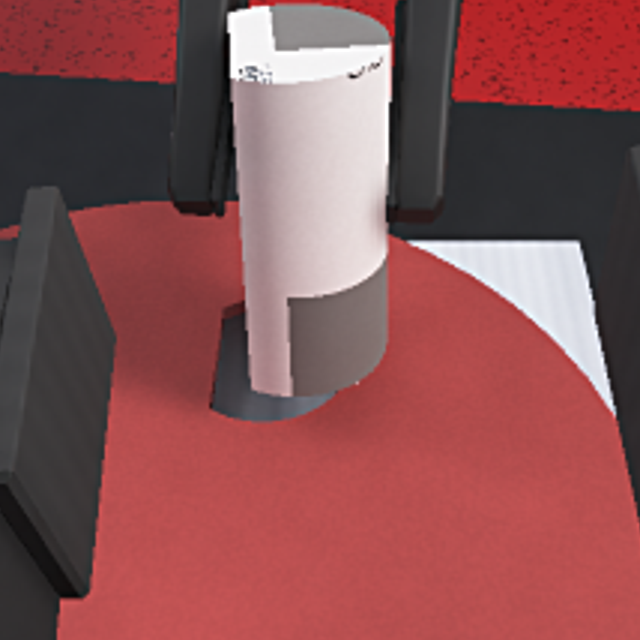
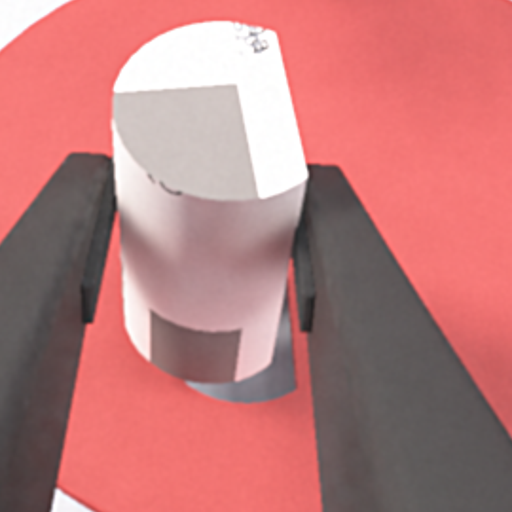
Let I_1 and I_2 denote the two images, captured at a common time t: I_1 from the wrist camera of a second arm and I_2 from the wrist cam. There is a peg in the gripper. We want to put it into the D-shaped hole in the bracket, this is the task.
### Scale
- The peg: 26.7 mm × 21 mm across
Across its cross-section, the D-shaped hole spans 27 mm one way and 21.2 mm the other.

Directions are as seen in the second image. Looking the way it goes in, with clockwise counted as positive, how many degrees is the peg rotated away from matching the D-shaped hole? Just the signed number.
-7

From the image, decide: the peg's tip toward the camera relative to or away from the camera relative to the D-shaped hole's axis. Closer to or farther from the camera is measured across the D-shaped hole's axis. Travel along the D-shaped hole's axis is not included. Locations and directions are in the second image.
away

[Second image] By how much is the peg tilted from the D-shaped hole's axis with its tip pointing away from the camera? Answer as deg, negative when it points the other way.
7

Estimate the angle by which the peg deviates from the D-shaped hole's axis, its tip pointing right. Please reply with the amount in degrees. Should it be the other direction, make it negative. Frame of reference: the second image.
-1

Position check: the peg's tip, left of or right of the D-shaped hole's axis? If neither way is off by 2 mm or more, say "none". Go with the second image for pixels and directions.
left

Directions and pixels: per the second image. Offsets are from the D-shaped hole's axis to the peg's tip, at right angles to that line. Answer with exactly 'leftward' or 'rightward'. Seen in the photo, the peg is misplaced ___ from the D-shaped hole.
leftward
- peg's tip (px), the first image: (298, 339)
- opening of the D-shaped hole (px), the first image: (265, 356)
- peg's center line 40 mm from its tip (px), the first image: (290, 101)
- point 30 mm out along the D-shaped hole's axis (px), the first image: (254, 203)
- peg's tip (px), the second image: (210, 304)
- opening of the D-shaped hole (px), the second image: (243, 328)
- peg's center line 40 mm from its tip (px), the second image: (223, 150)
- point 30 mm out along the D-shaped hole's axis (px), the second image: (256, 204)
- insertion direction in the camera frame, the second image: [-0.07, 0.66, 0.75]
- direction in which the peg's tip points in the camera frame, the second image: [-0.08, 0.57, 0.82]
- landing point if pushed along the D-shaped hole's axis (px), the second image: (209, 322)
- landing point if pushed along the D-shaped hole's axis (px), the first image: (299, 362)

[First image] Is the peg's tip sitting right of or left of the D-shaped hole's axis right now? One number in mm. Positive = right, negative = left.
5.3

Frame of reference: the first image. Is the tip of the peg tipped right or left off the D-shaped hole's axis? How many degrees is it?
left, 1 degree
